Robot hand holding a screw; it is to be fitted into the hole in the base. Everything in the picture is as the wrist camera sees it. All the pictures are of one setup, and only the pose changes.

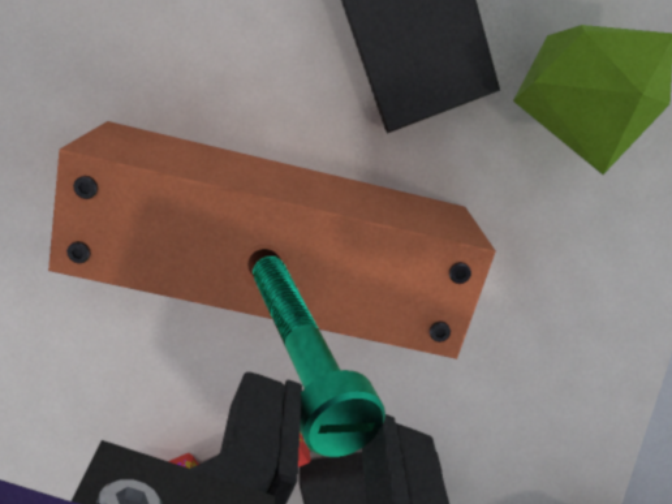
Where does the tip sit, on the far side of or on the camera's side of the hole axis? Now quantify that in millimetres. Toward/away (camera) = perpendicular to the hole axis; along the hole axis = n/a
3.6 mm to the camera's side
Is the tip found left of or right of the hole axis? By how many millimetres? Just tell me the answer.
0.8 mm right
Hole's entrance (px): (264, 267)

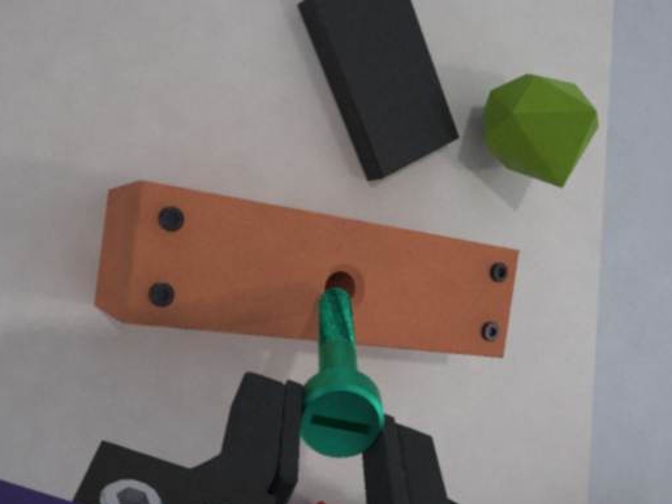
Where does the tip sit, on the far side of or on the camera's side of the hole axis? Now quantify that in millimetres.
3.4 mm to the camera's side
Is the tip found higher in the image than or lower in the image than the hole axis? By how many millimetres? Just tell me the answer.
2.7 mm lower
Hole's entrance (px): (343, 288)

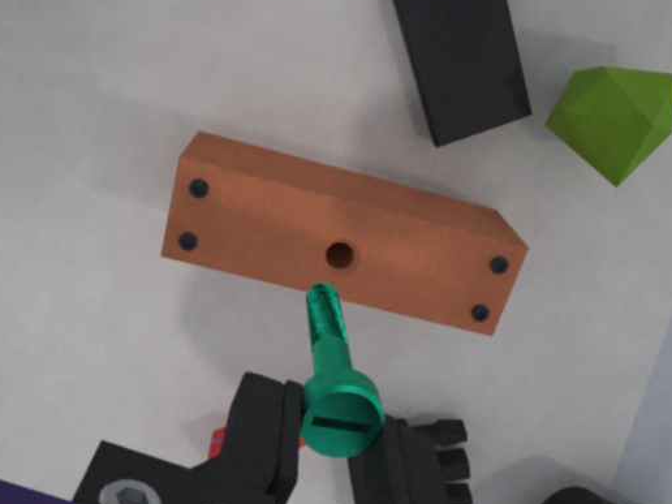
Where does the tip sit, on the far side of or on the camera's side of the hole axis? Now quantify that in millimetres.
5.9 mm to the camera's side
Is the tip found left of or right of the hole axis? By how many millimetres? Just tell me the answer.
4.3 mm left
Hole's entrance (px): (339, 257)
